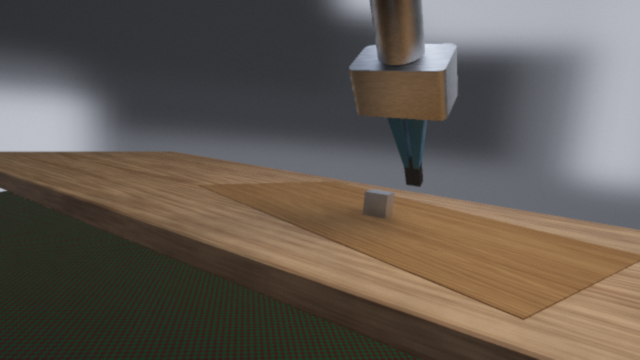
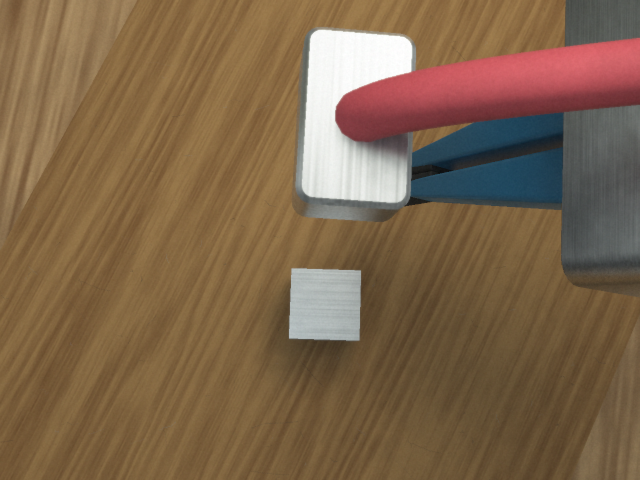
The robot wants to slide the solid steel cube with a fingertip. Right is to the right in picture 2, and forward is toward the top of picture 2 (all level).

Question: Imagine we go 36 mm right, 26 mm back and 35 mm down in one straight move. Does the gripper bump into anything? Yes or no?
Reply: No
